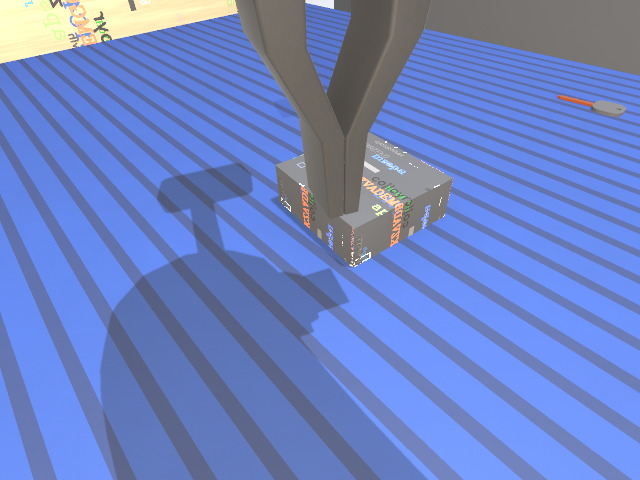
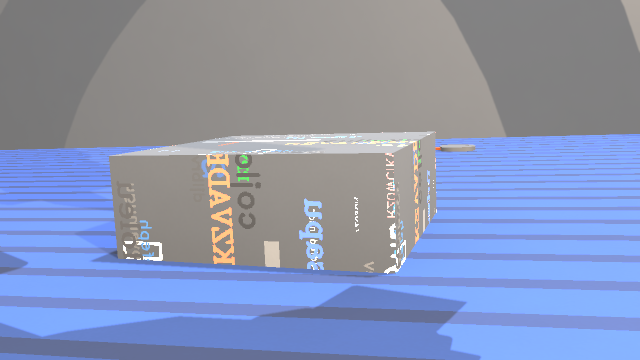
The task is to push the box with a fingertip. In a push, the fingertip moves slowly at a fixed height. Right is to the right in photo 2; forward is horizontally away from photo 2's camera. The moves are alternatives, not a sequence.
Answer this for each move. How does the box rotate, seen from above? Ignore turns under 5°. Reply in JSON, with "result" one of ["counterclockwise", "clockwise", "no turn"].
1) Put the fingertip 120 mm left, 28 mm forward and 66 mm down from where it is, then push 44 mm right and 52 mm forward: {"result": "clockwise"}
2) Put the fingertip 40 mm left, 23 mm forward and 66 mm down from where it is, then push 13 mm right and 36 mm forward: {"result": "counterclockwise"}
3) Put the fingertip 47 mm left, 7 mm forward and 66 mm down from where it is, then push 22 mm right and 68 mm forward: {"result": "counterclockwise"}
